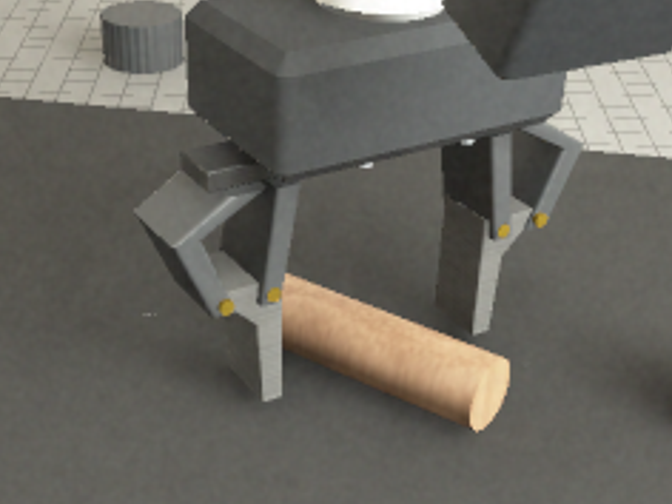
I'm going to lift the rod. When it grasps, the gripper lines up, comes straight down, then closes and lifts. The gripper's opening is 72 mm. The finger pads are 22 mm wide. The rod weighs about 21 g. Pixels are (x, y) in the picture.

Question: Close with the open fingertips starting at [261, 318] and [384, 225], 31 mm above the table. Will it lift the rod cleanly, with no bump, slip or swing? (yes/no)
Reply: no
